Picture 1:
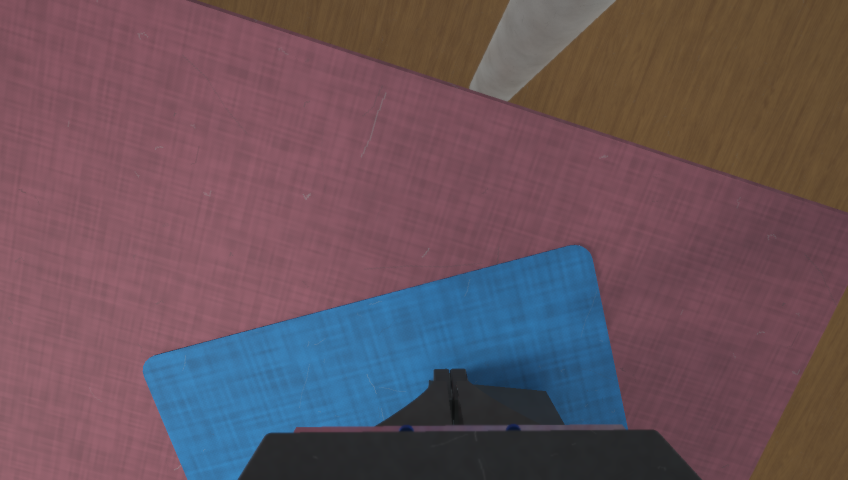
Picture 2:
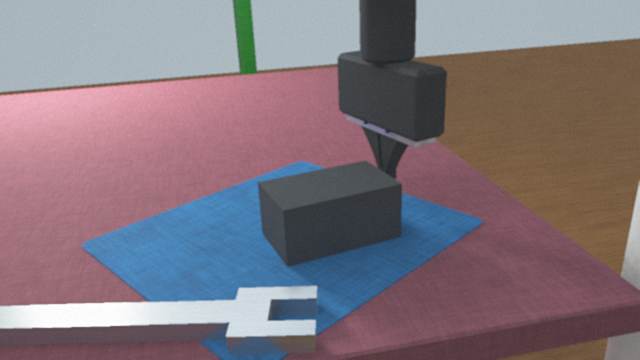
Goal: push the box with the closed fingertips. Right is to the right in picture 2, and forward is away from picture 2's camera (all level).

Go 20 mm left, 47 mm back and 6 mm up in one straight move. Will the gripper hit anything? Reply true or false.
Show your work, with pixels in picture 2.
Path of the gripper's tip: (386, 177) to (369, 192)
Height above the table: 32 mm to 38 mm
After 15 mm, a finger hits the box at (369, 162).
Answer: true
